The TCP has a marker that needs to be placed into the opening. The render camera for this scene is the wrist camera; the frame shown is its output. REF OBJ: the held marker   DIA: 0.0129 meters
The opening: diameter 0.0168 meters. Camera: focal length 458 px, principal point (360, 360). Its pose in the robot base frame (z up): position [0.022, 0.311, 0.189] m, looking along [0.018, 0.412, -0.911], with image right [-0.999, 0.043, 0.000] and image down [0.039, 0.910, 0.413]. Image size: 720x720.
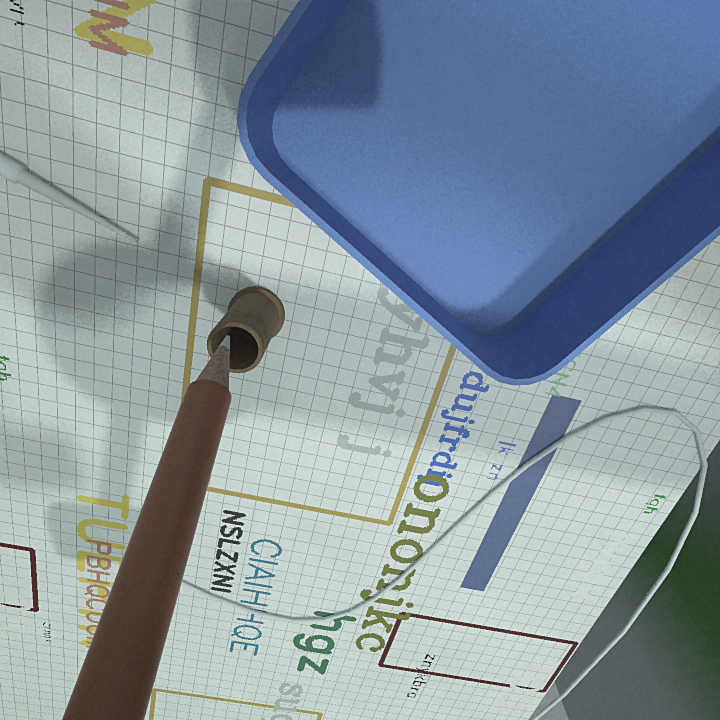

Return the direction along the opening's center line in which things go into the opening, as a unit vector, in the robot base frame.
[0.00, 0.00, -1.00]
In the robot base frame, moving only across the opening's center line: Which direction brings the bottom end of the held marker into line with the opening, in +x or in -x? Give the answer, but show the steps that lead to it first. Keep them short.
Move right ≈ -0.6 mm, along [-1.00, 0.04, 0.00]
Move down in the image ≈ 7.7 mm, along [0.04, 1.00, 0.00]
x: -0.6 × -1.0 + 7.7 × 0.04 = 0.9 mm
Answer: +x
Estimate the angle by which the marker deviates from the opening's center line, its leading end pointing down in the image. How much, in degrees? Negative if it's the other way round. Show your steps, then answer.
Leading end at (227, 337)
50 mm back along its center line: (186, 465)
If it were straight, that would be at (171, 415)
The difference has a component of 57.1 px down in the image
At about 3.51 px/mm, that's 57.1 / 3.51 = 16.3 mm
Its back end leans asin(16.3 / 50) = 19° that way, so its leading end points up in the image
Answer: -19
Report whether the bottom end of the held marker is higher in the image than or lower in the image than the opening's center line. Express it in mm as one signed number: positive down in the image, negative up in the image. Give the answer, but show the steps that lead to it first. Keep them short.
Leading end at (227, 337), opening at (234, 348)
Gap along the axis ≈ 8.4 mm
Pushed straight in, it lands at (234, 328)
Its miss has a component of 20.4 px up in the image
Scale that way ≈ 2.66 px/mm
Offset = 20.4 / 2.66 = 7.7 mm
Answer: -7.7
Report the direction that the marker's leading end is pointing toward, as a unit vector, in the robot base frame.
[-0.01, -0.33, -0.95]
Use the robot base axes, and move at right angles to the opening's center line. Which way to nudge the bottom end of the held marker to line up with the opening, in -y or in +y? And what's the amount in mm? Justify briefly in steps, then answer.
Move right ≈ -0.6 mm, along [-1.00, 0.04, 0.00]
Move down in the image ≈ 7.7 mm, along [0.04, 1.00, 0.00]
y: -0.6 × 0.04 + 7.7 × 1.0 = 7.7 mm
Answer: +y, 7.7 mm
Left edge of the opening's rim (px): (211, 348)
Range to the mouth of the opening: 16.9 cm
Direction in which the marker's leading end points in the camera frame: [0.00, -0.69, 0.73]
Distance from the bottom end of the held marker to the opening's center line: 7.7 mm
